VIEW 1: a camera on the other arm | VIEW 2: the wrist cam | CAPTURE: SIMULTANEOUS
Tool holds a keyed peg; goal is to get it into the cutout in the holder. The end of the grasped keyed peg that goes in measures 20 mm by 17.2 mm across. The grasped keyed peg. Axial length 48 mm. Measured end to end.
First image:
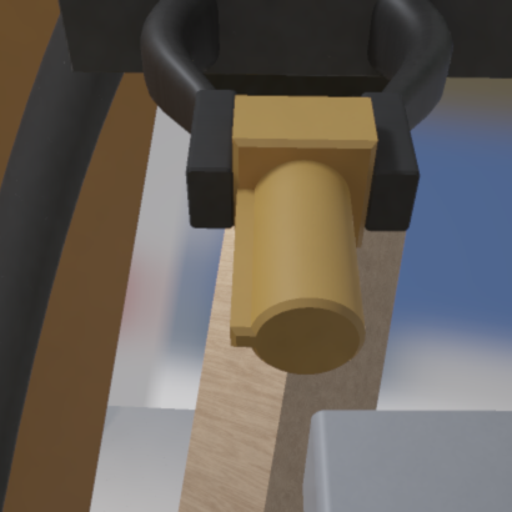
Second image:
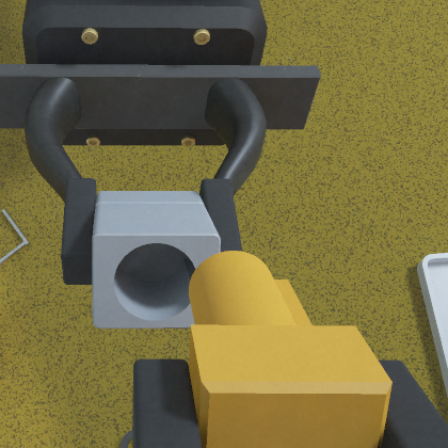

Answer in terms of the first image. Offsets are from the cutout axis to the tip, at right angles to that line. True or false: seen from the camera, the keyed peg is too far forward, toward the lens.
True
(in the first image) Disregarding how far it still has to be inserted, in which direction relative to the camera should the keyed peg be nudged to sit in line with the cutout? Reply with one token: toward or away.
away
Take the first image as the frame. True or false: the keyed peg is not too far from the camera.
True
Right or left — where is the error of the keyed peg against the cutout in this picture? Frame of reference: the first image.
Left
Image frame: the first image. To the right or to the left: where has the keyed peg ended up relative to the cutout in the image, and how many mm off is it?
To the left, 13.0 mm
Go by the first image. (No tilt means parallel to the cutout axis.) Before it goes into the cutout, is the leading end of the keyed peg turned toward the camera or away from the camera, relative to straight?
toward
